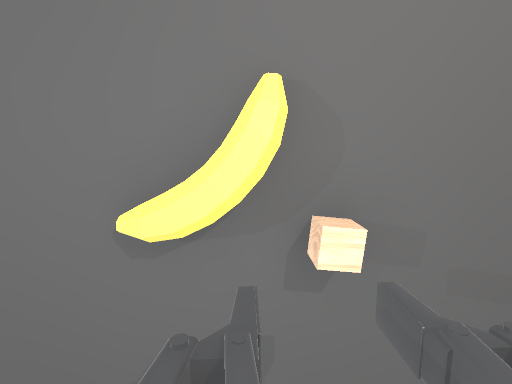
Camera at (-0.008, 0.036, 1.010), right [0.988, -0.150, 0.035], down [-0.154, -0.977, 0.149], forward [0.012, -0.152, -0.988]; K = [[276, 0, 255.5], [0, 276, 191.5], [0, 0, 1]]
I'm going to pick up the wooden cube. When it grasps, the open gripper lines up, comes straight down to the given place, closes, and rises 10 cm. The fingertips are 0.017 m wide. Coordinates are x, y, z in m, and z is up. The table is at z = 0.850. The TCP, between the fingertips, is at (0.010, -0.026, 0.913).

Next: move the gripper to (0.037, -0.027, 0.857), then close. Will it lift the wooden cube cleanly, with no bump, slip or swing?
Yes.
